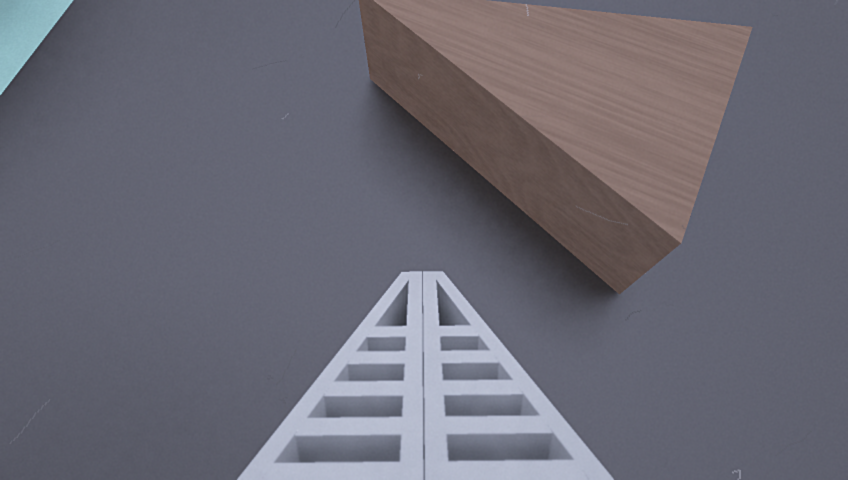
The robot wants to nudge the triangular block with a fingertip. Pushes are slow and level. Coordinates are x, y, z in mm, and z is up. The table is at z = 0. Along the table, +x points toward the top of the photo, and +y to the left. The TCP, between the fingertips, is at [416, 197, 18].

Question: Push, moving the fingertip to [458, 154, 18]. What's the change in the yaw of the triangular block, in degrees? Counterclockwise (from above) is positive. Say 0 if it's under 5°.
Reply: 23
